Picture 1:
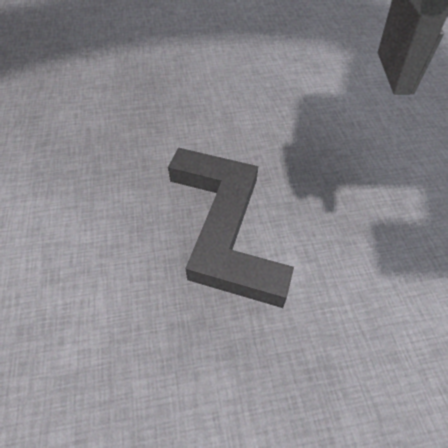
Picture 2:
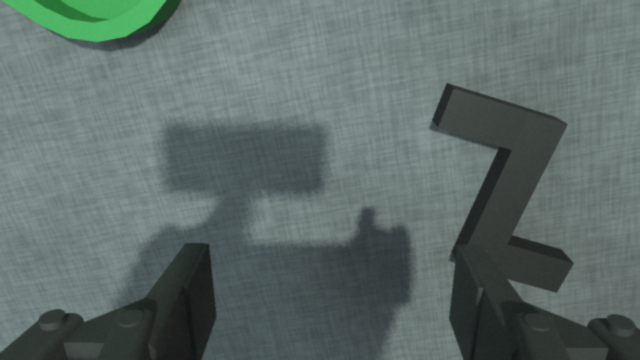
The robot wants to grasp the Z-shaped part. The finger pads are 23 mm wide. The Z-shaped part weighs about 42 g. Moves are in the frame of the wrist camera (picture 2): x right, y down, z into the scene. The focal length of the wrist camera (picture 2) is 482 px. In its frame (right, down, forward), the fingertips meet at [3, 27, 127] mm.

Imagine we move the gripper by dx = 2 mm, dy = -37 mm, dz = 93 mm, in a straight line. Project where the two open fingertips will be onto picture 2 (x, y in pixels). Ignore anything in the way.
[263, 157] and [401, 157]

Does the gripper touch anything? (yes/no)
no
